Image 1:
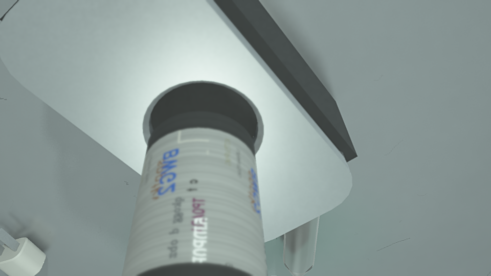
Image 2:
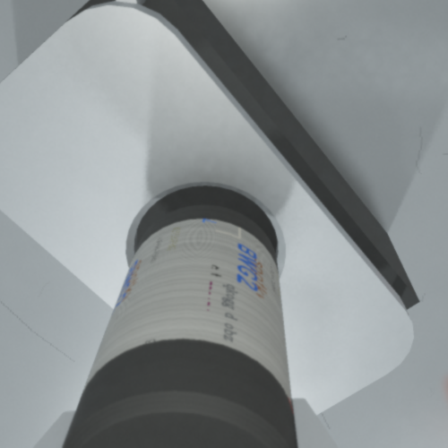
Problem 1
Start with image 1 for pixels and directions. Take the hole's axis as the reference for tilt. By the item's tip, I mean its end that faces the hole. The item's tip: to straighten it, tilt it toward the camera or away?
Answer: Away, by 3.2°.
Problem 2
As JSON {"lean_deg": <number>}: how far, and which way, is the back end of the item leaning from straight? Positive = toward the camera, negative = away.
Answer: {"lean_deg": -3.2}
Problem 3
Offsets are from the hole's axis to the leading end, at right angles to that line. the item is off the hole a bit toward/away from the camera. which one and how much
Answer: away, 1.3 mm
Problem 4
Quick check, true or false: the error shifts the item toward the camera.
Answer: False
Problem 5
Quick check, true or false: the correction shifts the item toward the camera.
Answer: True
